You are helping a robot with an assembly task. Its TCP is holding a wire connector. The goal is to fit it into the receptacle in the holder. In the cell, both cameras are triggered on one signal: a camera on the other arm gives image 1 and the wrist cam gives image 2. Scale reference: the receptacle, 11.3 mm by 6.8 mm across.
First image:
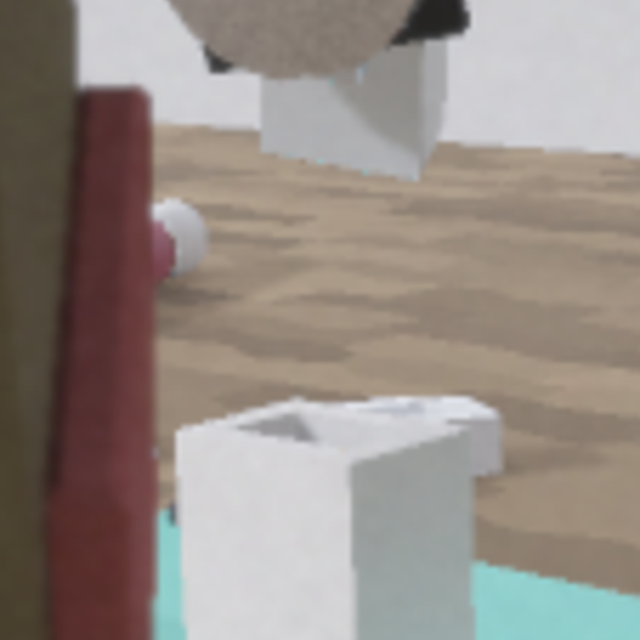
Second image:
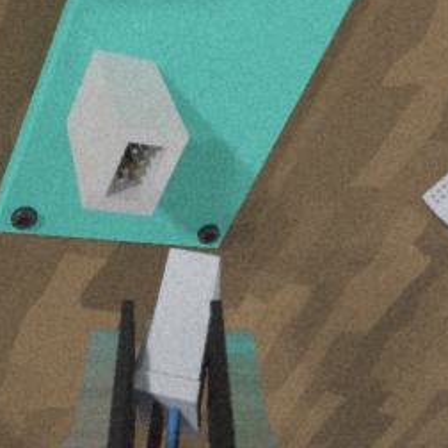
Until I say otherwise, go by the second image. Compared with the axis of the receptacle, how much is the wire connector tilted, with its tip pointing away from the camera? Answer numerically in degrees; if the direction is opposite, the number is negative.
-7

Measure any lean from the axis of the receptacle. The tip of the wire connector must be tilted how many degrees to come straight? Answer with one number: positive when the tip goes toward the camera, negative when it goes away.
-7°

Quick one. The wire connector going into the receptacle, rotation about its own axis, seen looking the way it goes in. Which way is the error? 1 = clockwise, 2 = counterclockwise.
2

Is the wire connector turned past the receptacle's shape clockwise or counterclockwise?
counterclockwise

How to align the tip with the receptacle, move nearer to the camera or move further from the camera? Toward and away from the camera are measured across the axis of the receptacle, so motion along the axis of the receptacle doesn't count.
Nearer

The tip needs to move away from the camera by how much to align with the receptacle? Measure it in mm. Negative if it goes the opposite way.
-2.4

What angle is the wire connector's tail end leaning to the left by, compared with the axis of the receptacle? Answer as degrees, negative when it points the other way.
30

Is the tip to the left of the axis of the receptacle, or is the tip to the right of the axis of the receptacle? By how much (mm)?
Right, 3.6 mm

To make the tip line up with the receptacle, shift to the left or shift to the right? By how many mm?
Left, 3.6 mm
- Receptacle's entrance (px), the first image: (320, 429)
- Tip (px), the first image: (353, 141)
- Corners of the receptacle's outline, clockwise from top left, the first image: (227, 428), (296, 410), (415, 430), (347, 450)
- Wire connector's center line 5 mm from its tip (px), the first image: (354, 79)
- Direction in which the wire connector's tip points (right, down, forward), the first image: [0.03, 0.68, 0.73]
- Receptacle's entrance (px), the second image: (135, 173)
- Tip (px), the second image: (196, 271)
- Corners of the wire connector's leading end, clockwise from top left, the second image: (170, 246), (220, 255), (219, 294), (174, 286)
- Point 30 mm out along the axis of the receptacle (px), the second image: (190, 345)
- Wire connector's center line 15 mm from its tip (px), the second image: (171, 393)
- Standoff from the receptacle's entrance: 19.1 mm
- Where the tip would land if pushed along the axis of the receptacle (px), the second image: (161, 175)
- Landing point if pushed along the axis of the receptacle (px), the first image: (362, 417)
